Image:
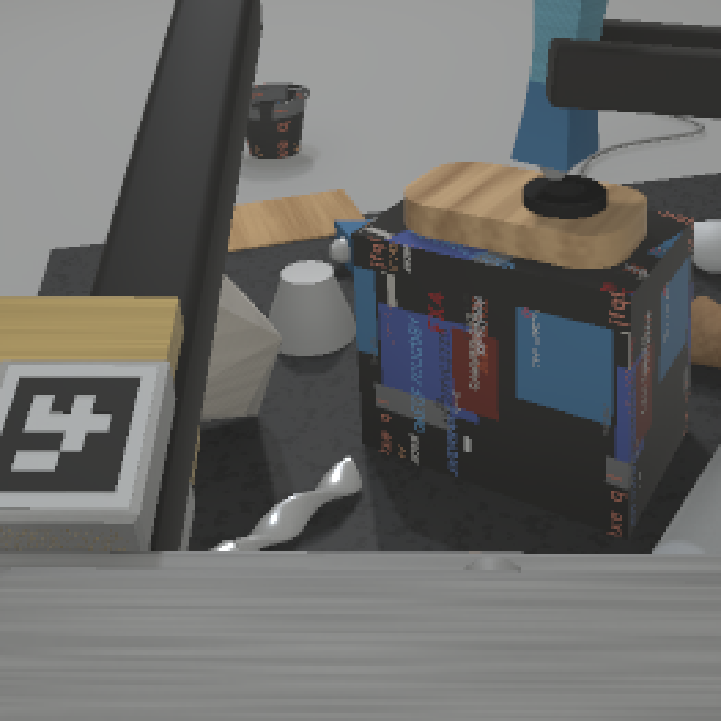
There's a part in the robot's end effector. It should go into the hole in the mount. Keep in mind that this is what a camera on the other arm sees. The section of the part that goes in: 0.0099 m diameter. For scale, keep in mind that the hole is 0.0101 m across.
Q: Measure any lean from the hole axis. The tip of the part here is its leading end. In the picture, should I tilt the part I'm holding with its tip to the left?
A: No
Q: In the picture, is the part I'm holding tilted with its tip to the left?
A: Yes
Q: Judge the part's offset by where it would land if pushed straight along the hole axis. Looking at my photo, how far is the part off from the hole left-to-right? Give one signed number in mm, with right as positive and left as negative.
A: -3 mm
